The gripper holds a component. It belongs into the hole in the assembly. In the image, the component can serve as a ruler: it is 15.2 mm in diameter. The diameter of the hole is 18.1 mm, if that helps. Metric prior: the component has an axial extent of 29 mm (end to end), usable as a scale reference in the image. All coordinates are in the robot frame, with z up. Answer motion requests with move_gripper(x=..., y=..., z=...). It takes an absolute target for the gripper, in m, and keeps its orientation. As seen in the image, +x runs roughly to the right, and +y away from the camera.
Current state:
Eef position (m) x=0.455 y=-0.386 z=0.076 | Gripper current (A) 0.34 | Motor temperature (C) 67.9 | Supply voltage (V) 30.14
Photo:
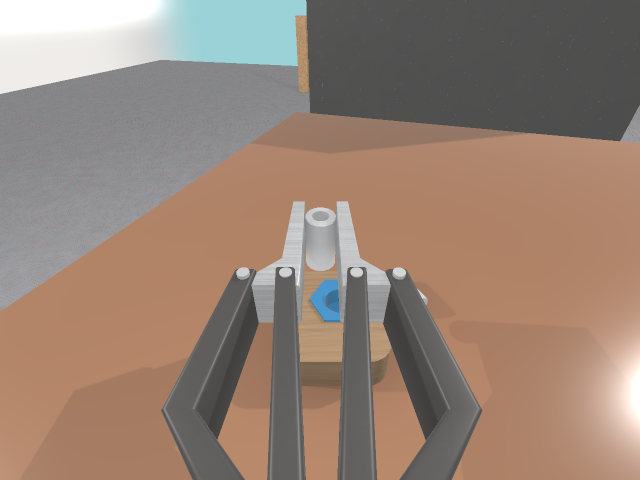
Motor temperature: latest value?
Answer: 67.9 C
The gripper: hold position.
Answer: move_gripper(x=0.455, y=-0.386, z=0.076)
